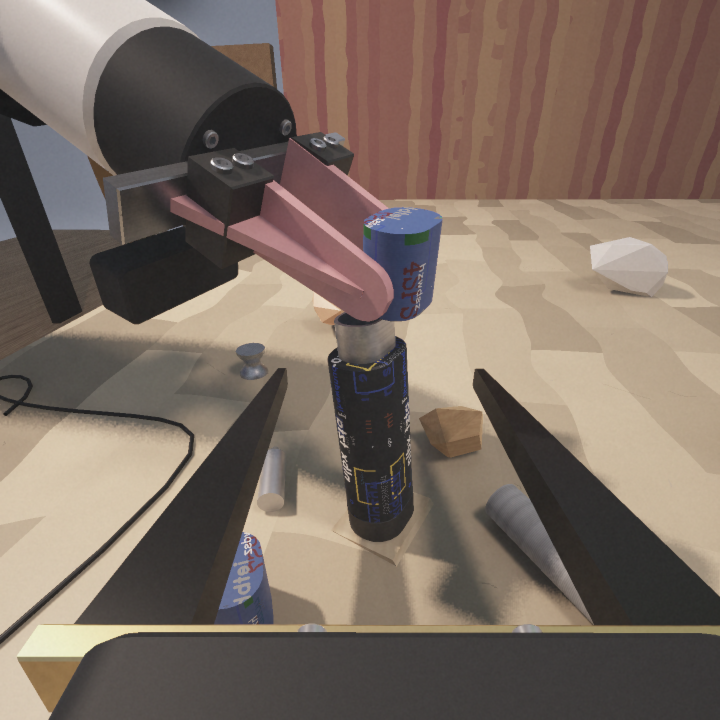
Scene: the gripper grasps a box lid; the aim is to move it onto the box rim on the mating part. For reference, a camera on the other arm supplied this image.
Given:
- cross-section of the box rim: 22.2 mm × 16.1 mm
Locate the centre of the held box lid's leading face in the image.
[397, 302]
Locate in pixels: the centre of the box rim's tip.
[364, 314]
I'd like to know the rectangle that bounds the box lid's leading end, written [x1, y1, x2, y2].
[362, 285, 431, 322]
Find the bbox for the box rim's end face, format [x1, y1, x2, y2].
[334, 303, 393, 327]
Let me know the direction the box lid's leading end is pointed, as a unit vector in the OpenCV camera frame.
[-0.01, 0.81, 0.59]
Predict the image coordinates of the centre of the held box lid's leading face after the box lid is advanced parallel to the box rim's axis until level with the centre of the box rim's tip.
[398, 309]
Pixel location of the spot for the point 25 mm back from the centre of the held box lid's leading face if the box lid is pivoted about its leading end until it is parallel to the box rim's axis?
[393, 224]
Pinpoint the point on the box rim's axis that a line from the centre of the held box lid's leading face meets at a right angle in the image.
[363, 307]
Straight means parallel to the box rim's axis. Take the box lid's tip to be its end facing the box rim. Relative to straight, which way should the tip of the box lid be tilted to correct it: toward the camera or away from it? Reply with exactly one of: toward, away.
toward
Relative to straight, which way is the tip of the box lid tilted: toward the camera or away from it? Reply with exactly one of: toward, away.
away
